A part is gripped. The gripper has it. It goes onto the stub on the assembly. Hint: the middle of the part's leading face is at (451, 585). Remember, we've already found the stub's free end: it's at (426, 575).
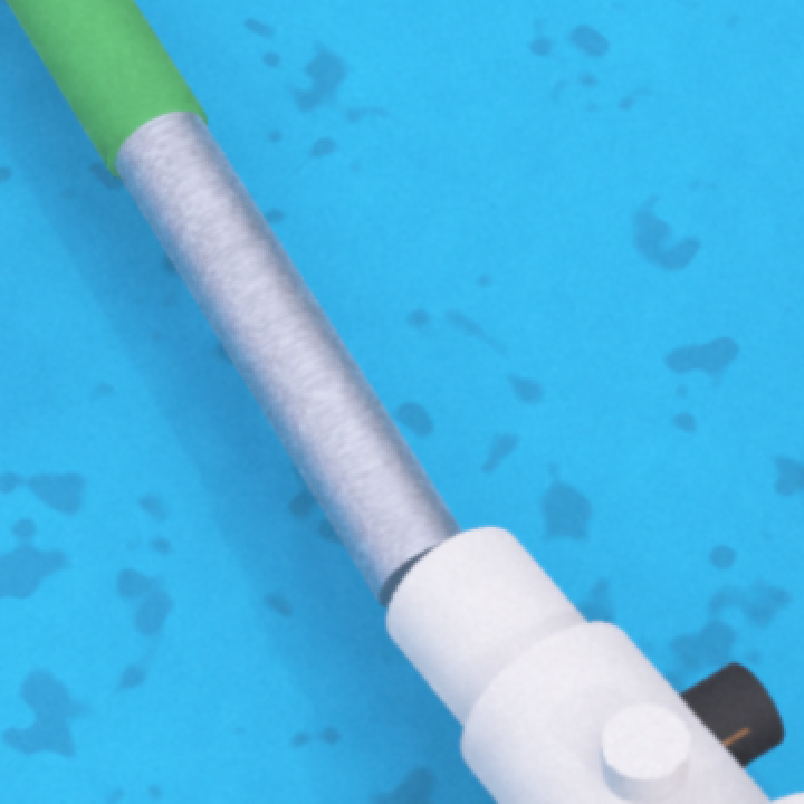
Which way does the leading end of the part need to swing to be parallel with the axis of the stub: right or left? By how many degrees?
7 degrees right
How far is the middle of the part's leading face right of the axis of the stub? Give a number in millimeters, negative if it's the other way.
1.4
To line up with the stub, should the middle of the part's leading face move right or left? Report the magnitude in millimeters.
1.4 mm left
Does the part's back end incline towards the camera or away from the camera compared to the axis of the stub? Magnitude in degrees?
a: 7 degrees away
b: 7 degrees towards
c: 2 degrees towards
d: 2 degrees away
b
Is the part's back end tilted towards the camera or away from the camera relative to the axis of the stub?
towards
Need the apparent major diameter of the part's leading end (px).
158
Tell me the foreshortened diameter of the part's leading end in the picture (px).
81
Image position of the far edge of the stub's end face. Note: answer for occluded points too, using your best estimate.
(437, 593)
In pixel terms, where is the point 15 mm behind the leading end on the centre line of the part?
(549, 703)
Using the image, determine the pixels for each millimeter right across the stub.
11.4
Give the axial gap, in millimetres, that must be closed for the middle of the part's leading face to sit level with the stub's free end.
2.2 mm
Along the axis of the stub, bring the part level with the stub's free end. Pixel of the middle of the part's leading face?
(438, 565)
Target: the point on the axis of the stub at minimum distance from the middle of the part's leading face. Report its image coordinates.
(438, 594)
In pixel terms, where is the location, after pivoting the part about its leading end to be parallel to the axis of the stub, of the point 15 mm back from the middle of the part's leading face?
(537, 723)
